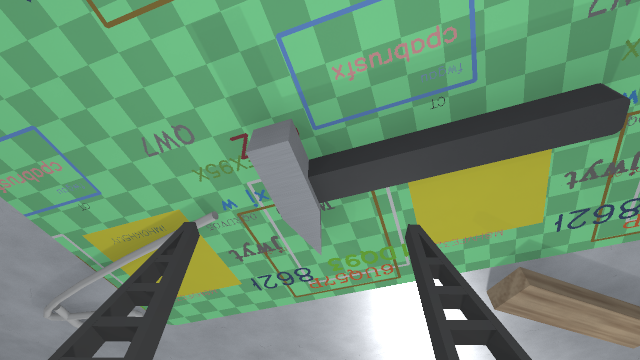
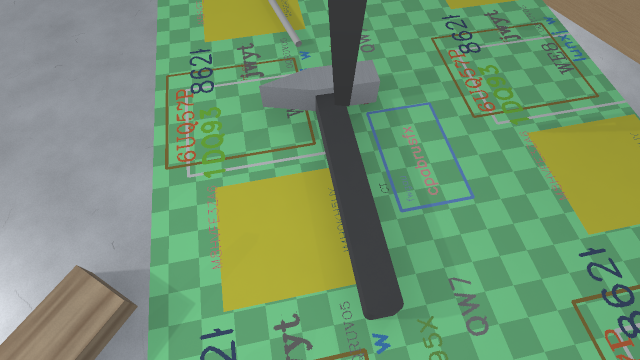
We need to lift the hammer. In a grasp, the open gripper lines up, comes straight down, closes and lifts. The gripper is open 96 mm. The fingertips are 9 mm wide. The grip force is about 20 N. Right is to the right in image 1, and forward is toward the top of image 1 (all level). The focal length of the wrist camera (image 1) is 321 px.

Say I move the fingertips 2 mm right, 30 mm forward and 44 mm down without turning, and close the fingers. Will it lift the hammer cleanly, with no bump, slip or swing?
No

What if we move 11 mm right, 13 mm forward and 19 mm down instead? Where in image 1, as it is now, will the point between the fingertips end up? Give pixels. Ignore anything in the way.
(325, 182)

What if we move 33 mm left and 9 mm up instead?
(225, 244)

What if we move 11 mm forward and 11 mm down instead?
(303, 196)
